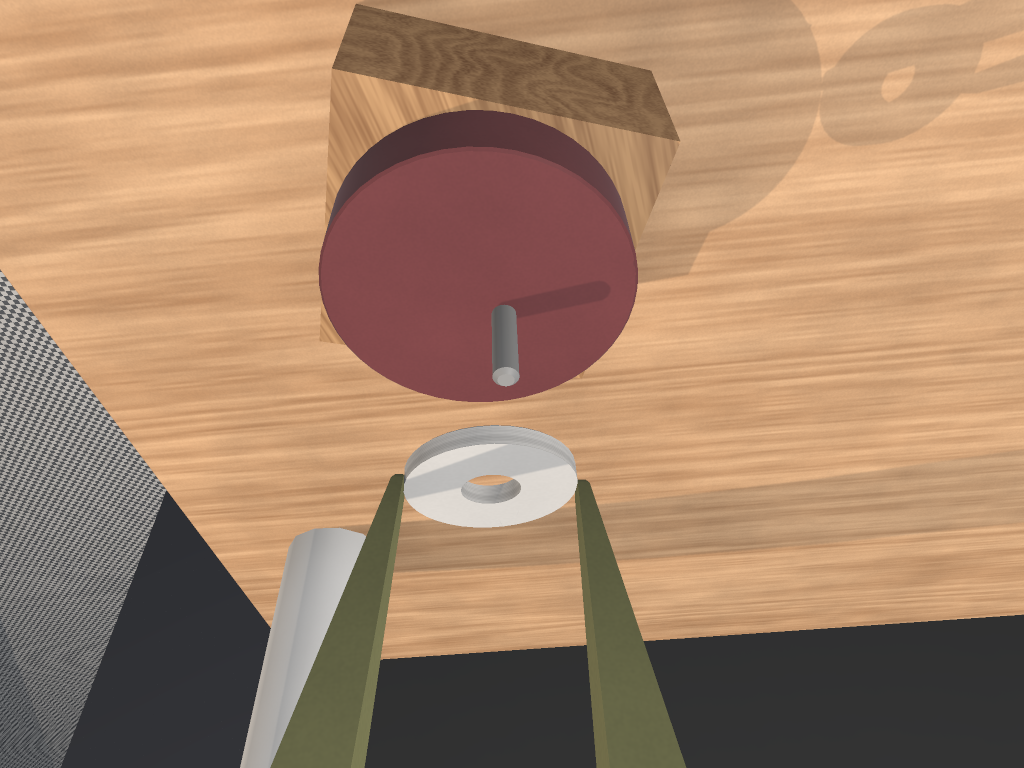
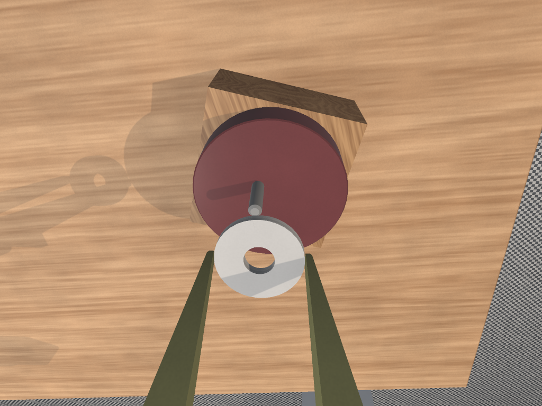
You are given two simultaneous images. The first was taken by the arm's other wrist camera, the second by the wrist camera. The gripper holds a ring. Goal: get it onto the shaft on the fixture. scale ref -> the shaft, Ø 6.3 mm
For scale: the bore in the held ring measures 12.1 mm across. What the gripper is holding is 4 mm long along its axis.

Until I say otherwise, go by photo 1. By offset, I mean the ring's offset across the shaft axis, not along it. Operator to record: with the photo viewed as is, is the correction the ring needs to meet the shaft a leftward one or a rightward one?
Rightward

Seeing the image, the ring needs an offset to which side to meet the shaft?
The right

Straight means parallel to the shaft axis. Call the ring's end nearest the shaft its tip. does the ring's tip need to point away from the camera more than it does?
yes

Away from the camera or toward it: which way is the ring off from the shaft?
toward

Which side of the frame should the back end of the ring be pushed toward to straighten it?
Left

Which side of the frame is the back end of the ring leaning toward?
Right
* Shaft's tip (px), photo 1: x=506, y=380
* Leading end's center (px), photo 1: x=490, y=471
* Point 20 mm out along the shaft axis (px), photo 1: x=508, y=446
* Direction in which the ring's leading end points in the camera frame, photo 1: [-0.06, -0.80, 0.59]
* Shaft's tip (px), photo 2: x=254, y=211
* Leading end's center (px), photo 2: x=260, y=254
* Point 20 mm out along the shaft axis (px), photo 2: x=251, y=238
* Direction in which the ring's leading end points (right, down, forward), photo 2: [0.06, -0.40, 0.91]
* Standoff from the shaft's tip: 27.9 mm
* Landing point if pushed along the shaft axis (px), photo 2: x=263, y=215
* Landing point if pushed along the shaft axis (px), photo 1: x=489, y=374

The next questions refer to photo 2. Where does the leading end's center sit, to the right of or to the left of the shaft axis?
Right
